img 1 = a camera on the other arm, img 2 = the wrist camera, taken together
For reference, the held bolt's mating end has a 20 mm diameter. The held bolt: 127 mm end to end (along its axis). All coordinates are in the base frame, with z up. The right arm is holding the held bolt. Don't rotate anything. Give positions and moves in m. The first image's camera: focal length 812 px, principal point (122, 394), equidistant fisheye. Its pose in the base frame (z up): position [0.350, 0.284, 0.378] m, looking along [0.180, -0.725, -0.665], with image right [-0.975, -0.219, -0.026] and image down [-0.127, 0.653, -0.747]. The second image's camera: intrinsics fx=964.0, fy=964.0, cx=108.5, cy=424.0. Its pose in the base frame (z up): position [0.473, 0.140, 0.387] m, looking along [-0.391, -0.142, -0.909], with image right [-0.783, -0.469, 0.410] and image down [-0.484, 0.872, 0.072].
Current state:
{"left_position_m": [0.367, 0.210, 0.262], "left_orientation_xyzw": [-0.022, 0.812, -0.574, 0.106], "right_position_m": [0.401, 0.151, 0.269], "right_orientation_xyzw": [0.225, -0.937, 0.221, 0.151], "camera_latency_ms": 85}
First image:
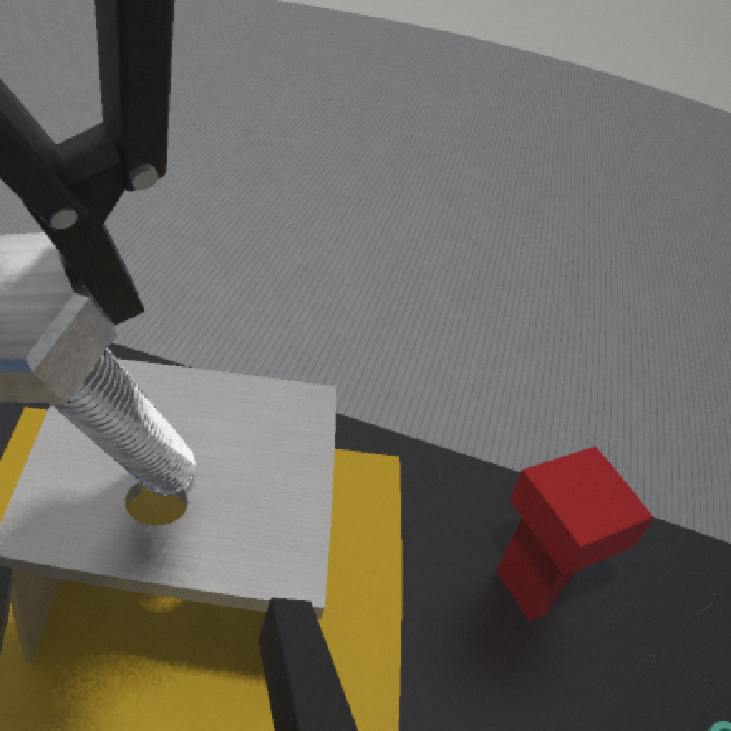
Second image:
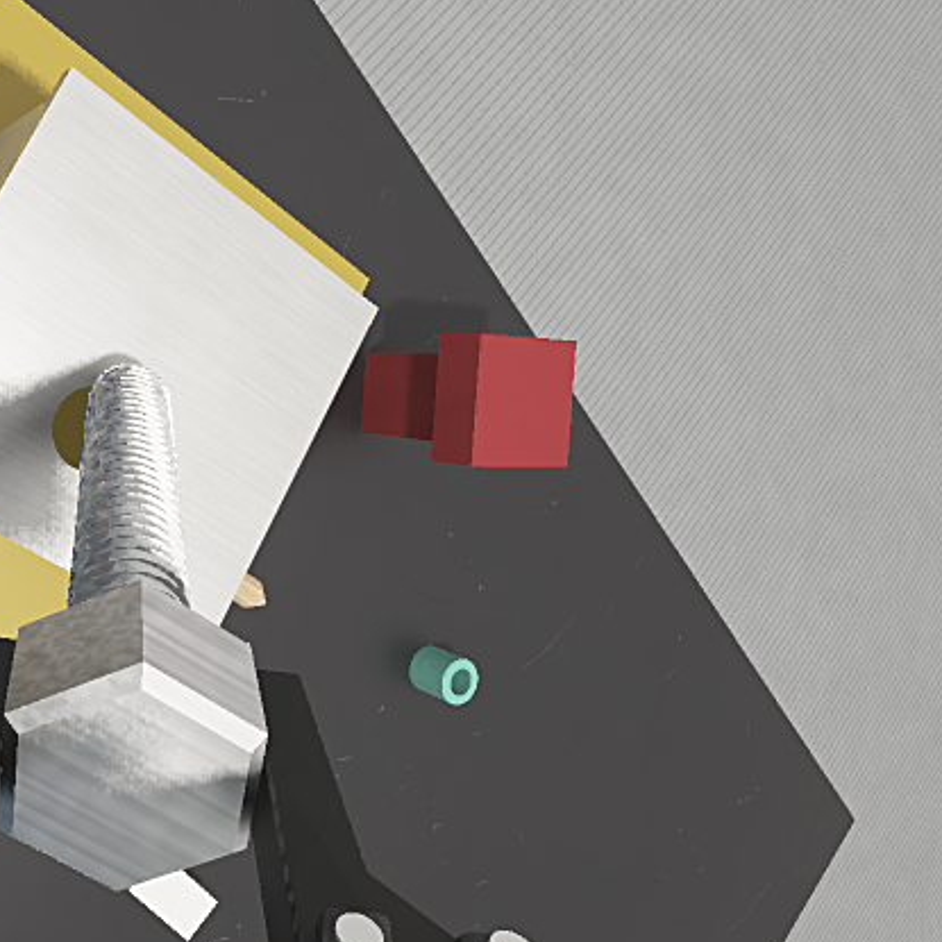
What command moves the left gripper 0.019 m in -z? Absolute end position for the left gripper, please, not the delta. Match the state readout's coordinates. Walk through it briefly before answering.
Now at [0.367, 0.210, 0.262]
Move by [0.000, 0.000, -0.019]
x: 0.367 + 0.000 = 0.367
y: 0.210 + 0.000 = 0.210
z: 0.262 - 0.019 = 0.243
Answer: [0.367, 0.210, 0.243]
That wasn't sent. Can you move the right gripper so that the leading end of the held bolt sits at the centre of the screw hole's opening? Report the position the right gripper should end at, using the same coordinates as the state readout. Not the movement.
[0.403, 0.161, 0.262]
